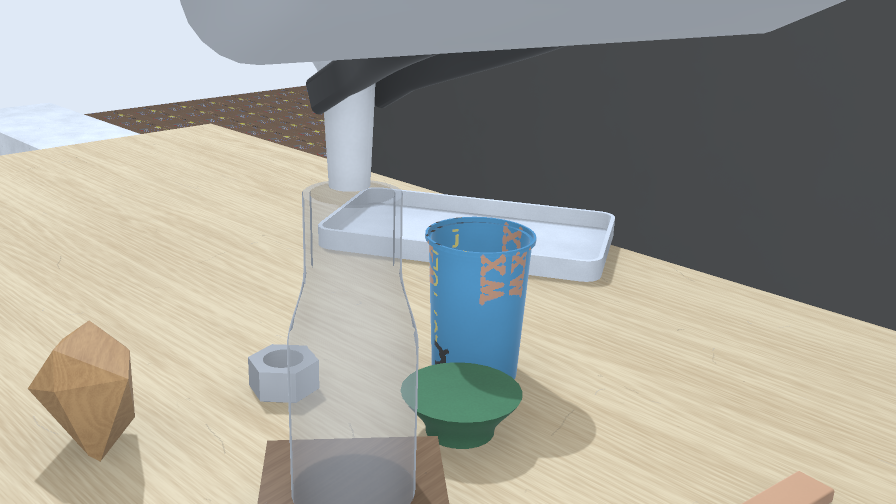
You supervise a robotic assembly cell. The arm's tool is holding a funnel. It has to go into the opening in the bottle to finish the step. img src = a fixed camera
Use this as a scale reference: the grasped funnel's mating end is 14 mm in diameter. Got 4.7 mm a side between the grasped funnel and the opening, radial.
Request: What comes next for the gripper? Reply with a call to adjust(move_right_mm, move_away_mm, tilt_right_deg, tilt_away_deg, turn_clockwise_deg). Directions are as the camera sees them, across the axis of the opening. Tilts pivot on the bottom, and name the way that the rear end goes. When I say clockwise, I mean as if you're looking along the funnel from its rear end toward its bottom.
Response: adjust(0.8, 2.1, 0, 0, 0)
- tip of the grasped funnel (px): [349, 185]
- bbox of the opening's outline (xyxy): [309, 181, 395, 205]
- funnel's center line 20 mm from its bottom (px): [348, 112]
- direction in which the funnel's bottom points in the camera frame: [-0.03, 0.94, 0.34]
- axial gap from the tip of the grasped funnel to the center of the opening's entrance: 2.6 mm
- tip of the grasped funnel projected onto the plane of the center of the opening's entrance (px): [349, 195]
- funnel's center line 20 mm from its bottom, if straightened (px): [349, 112]
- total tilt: 0°
